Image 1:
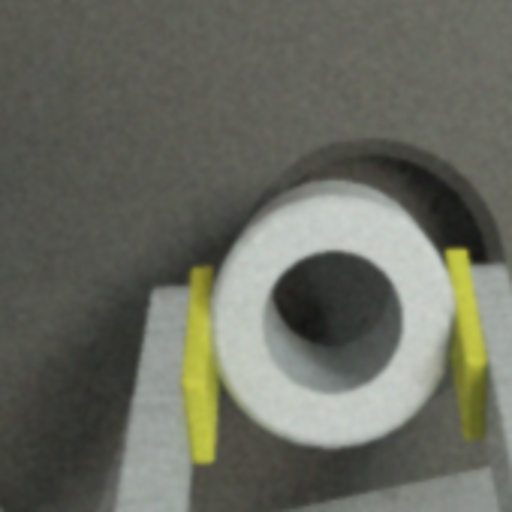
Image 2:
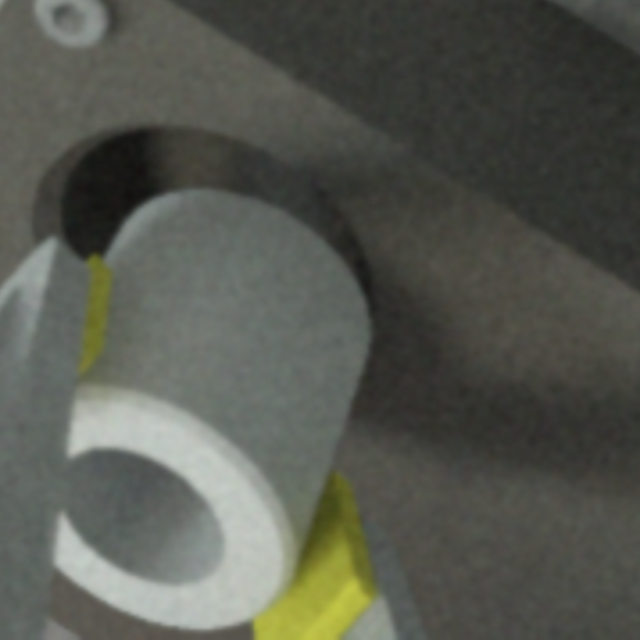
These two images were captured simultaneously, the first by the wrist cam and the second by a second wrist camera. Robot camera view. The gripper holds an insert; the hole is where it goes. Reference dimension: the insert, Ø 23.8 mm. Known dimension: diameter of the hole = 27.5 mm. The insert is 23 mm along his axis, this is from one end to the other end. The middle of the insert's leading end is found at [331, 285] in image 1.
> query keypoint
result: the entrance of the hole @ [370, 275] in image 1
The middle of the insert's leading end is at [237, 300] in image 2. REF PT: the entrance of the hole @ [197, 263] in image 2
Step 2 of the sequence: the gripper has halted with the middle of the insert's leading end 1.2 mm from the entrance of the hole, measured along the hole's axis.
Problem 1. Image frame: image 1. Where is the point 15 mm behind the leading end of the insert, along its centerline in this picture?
[332, 307]
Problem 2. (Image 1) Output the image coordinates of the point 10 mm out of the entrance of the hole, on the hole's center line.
[365, 289]
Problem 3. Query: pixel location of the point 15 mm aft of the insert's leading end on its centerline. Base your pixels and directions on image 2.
[177, 433]
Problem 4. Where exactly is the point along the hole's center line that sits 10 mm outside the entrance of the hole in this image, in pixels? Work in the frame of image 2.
[164, 352]
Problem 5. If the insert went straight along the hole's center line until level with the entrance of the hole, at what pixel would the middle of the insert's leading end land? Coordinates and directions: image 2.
[241, 290]
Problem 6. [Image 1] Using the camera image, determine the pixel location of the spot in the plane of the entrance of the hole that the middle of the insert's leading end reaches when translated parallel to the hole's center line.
[332, 283]
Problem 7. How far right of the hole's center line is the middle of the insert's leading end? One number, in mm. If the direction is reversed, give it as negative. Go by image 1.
-4
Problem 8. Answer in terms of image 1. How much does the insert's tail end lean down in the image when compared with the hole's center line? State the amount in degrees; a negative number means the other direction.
0
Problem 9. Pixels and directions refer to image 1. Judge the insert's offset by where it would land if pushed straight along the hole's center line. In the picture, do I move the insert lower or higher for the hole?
Move it higher in the picture.
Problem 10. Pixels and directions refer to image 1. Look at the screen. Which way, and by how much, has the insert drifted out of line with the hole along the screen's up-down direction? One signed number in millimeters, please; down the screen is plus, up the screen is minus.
+1 mm
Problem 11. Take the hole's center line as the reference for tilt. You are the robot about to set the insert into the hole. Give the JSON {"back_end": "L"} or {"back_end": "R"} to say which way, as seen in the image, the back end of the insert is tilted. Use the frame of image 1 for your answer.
{"back_end": "R"}
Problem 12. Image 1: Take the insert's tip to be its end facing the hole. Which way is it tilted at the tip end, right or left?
left
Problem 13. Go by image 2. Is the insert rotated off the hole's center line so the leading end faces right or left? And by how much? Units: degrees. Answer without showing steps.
5° right
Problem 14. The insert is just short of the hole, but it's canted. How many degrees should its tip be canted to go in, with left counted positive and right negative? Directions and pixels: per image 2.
+5°
